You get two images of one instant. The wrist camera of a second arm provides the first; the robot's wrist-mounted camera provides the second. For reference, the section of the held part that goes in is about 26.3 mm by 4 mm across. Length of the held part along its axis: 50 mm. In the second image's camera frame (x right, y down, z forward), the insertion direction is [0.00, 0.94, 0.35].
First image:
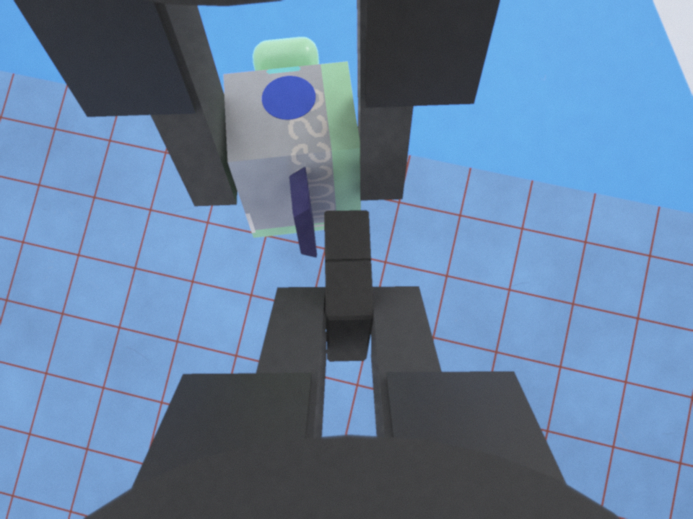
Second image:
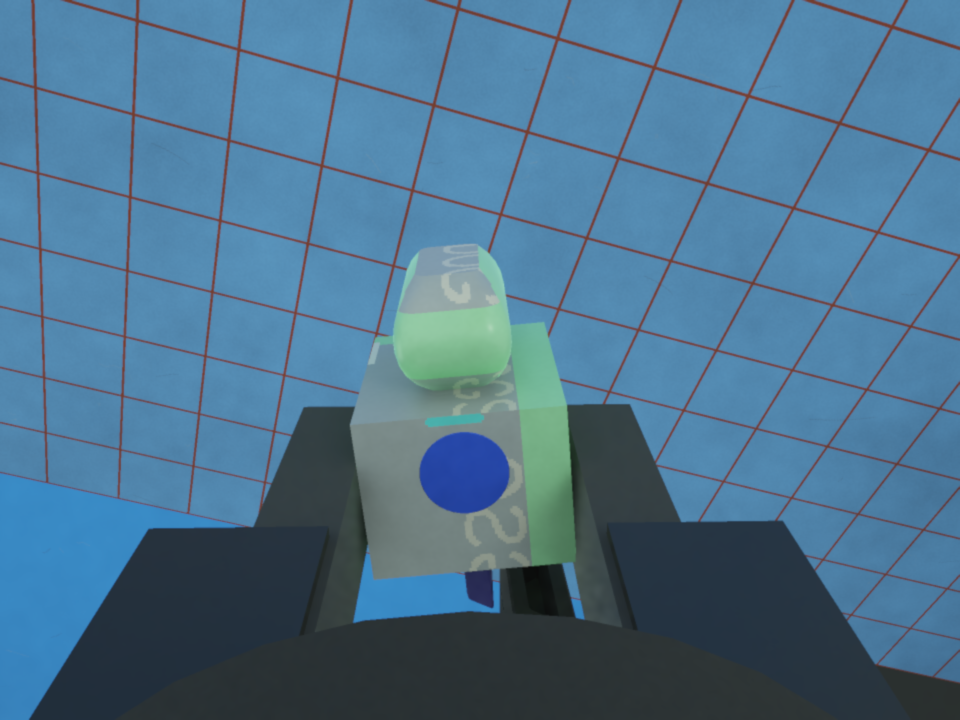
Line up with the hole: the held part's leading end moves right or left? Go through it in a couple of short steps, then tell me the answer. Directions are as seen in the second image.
Tip at [479, 563], hole at [535, 571]
Gap along the axis ≈ 1.8 mm
Pushed straight in, it lands at [479, 572]
Its miss has a component of 56.0 px left
Scale that way ≈ 6.17 px/mm
Offset = 56.0 / 6.17 = 9.1 mm
So: right
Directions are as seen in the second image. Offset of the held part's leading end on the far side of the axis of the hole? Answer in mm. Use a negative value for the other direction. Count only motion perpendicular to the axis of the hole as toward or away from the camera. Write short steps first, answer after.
The second image: tip at [479, 563], hole at [535, 571]
The first image: tip at [305, 236], hole at [345, 242]
Let g be the gap along the axis, d the offset away from the second image's camera, and s the offset to the right in the second image
s ≈ -9.1 mm
In the second image it looks 0.9 mm out along the axis: 0.84 g + 0.55 d + 0.02 s = 0.9
In the first image it looks 1.7 mm out along the axis: 0.9 g - 0.43 d + 0.03 s = 1.7
Solving: g = 1.8 mm, d = -0.8 mm
So: -0.8
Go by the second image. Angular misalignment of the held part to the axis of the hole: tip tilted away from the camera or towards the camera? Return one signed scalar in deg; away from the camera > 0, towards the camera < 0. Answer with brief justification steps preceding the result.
If it were straight, the held part would be seen about 57° from end-on
It's seen about 58° from end-on
Its tail end leans 58 - 57 = 1° away from the camera, so its tip points towards the camera
So: -1
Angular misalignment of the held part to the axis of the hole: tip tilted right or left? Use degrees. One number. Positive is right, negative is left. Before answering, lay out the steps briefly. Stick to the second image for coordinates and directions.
Tip at [479, 563]
50 mm back along its center line: [448, 261]
If it were straight, that would be at [478, 260]
The difference has a component of 30.8 px left
At about 7.02 px/mm, that's 30.8 / 7.02 = 4.4 mm
Its tail end leans asin(4.4 / 50) = 5° that way, so its tip points right
So: +5
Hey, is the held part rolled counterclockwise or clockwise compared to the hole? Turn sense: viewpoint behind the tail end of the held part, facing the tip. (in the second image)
clockwise
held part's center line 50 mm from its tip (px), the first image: [288, 65]
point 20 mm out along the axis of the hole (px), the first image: [342, 167]
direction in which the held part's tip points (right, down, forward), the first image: [0.12, 0.91, -0.40]
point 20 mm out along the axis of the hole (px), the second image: [538, 460]
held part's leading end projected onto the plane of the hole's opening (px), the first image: [305, 243]
